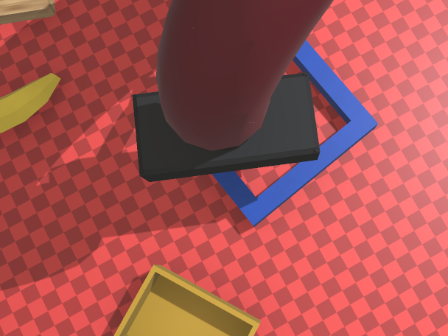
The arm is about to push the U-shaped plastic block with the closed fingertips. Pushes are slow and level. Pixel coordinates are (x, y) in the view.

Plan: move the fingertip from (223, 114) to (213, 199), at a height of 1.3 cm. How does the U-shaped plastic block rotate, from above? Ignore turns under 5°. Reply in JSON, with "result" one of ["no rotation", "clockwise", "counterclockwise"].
{"result": "counterclockwise"}
